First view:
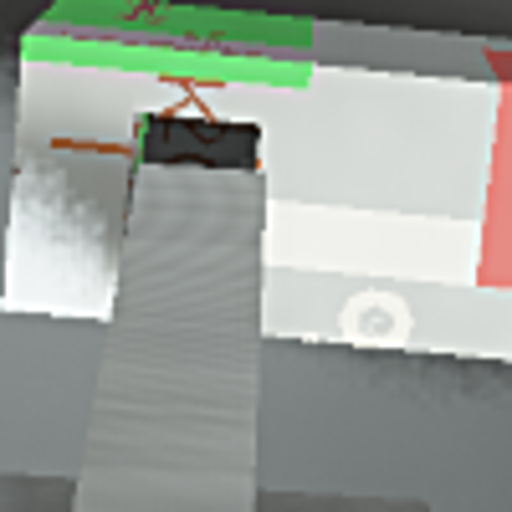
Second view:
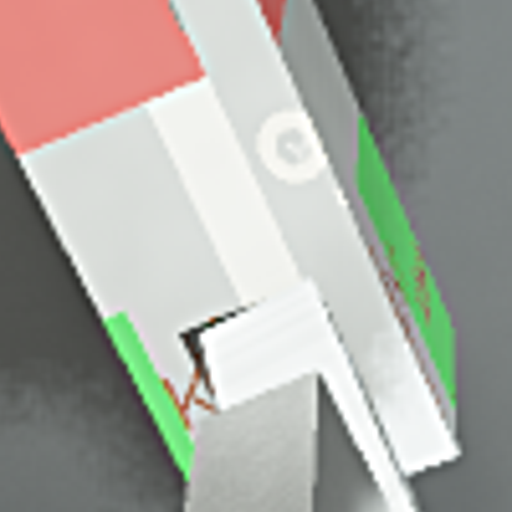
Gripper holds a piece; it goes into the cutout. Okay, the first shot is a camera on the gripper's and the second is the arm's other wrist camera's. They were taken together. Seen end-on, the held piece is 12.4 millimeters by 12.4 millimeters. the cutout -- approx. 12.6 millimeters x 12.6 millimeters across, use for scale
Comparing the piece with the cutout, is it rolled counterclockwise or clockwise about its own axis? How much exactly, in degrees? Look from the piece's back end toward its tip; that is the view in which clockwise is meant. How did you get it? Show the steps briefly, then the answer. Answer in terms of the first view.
Across its tip, its midline runs from [144, 219] to [256, 226]
Matched to the cutout, that would run from [144, 217] to [256, 228]
So it's rolled about 2° counterclockwise
Final answer: 2 deg counterclockwise

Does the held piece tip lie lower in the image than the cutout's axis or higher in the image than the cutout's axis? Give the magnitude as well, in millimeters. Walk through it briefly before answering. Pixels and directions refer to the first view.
Tip at [200, 223], cutout at [192, 180]
Gap along the axis ≈ 3.5 mm
Pushed straight in, it lands at [202, 215]
Its miss has a component of 34.6 px down in the image
Scale that way ≈ 9.81 px/mm
Offset = 34.6 / 9.81 = 3.5 mm
Final answer: 3.5 mm lower

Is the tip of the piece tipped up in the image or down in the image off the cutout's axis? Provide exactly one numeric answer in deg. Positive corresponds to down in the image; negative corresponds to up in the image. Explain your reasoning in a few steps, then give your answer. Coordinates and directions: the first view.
Tip at [200, 223]
50 mm back along its center line: [170, 492]
If it were straight, that would be at [165, 375]
The difference has a component of 121.1 px down in the image
At about 12.61 px/mm, that's 121.1 / 12.61 = 9.6 mm
Its back end leans asin(9.6 / 50) = 11° that way, so its tip points up in the image
Final answer: -11

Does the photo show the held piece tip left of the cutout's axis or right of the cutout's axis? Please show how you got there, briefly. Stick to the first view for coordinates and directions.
Tip at [200, 223], cutout at [192, 180]
Gap along the axis ≈ 3.5 mm
Pushed straight in, it lands at [202, 215]
Its miss has a component of 10.1 px right
Scale that way ≈ 10.04 px/mm
Offset = 10.1 / 10.04 = 1.0 mm
Final answer: Right

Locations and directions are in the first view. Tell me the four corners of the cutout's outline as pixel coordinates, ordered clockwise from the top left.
[134, 111], [261, 124], [249, 248], [123, 235]

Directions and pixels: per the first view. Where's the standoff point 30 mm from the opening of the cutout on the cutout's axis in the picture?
[172, 253]

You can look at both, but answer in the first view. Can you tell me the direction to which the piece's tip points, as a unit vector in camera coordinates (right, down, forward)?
[0.00, -0.42, 0.91]

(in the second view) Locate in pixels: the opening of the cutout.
[259, 363]

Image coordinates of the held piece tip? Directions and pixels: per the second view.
[281, 355]

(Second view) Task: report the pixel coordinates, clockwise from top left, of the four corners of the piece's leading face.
[209, 334], [306, 284], [353, 376], [258, 424]

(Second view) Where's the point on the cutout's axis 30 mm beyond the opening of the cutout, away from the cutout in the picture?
[239, 501]

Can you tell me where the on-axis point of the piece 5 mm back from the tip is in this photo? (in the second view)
[287, 371]

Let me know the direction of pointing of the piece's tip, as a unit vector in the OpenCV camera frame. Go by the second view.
[-0.15, -0.45, 0.88]

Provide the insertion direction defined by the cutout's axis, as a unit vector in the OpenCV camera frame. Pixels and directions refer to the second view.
[0.02, -0.54, 0.84]

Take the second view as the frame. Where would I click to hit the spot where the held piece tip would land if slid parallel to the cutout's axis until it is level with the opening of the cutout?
[283, 341]
